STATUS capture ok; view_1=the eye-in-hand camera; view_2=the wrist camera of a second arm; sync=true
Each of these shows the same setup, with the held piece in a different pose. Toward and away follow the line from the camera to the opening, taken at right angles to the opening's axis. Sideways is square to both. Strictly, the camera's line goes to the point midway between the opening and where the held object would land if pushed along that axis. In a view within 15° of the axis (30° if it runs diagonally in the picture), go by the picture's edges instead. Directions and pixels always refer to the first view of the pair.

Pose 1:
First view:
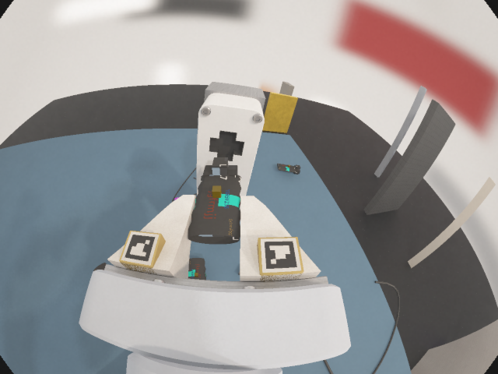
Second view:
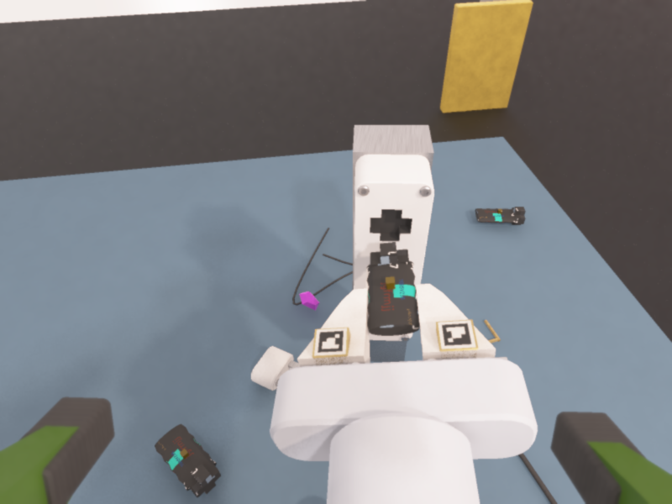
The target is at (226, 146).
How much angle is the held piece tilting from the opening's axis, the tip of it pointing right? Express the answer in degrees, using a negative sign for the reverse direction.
0
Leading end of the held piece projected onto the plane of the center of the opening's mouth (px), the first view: (224, 156)

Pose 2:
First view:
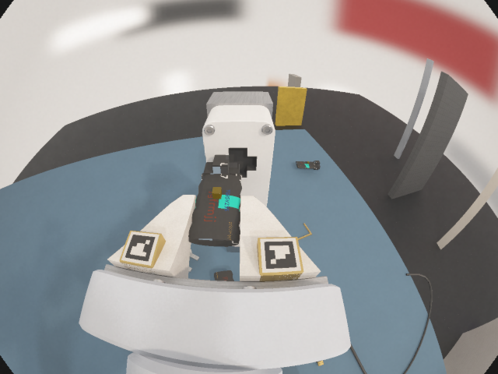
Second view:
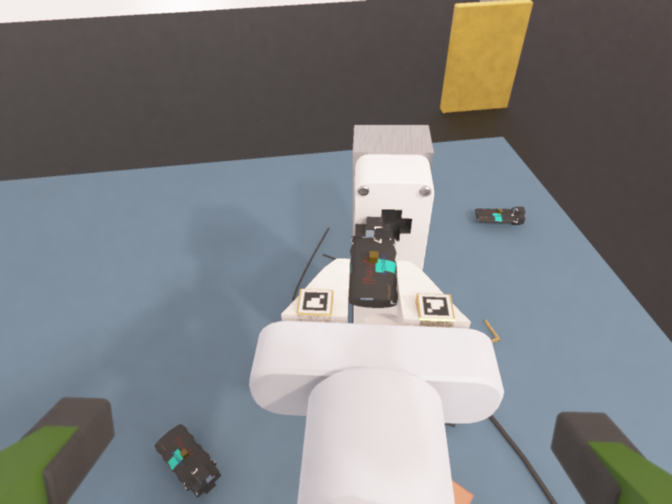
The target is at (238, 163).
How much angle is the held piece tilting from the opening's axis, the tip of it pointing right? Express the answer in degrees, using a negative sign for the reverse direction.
0
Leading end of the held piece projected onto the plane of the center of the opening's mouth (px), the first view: (223, 165)

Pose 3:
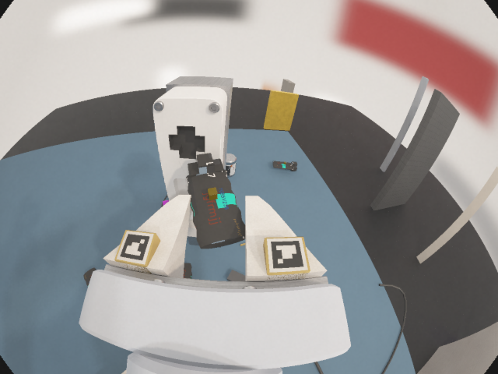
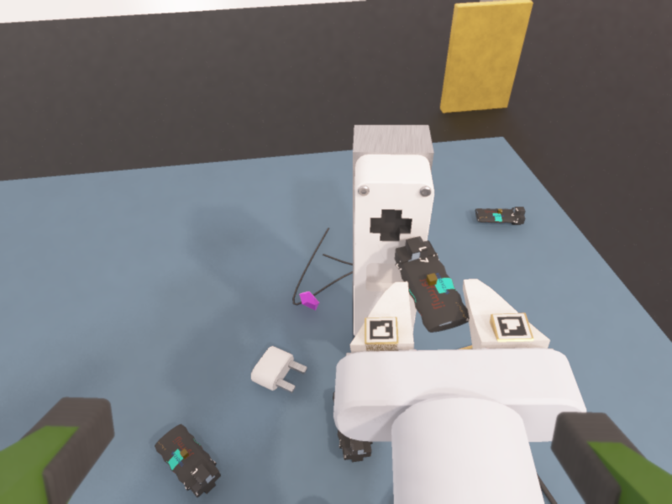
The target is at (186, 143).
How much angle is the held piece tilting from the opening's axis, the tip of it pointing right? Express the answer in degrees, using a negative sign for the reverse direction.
-20
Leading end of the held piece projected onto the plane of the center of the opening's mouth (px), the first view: (205, 160)

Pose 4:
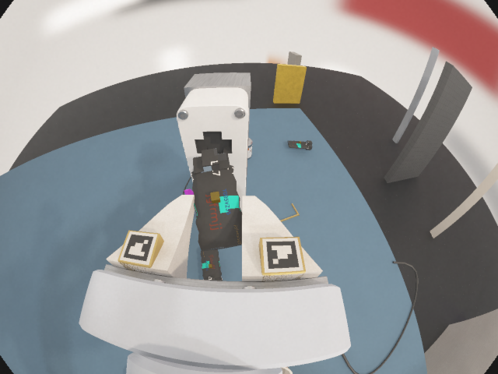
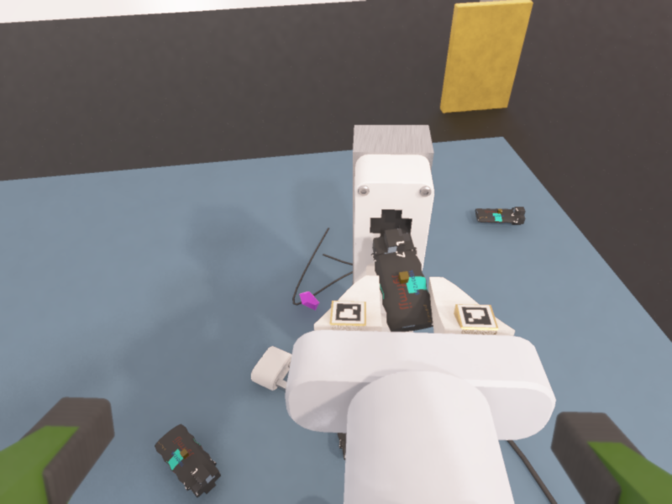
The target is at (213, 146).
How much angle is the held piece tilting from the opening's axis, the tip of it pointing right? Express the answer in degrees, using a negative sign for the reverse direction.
-15
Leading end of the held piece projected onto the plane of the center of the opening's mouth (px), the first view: (213, 146)
